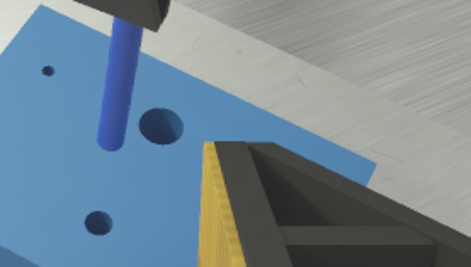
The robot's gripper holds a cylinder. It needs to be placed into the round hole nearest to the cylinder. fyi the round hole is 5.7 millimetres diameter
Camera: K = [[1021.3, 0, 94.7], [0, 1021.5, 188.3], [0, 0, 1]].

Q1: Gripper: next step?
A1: It's lined up and straight, so push it straight in.
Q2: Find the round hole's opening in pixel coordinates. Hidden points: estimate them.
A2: [98, 223]
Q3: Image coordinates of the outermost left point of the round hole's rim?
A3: [84, 221]
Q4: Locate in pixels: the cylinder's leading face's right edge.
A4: [123, 143]
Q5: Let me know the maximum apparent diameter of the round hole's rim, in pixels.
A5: 28
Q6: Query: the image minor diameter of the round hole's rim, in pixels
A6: 25
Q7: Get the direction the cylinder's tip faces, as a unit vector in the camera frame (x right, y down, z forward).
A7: [-0.07, 0.52, 0.85]
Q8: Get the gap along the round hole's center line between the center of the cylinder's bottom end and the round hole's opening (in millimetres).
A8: 29
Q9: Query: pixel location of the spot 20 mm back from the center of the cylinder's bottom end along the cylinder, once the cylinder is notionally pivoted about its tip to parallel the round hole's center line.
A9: [121, 69]
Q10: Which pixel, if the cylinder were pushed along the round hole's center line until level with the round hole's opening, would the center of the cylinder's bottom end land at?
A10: [97, 223]
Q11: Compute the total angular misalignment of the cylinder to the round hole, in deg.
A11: 0
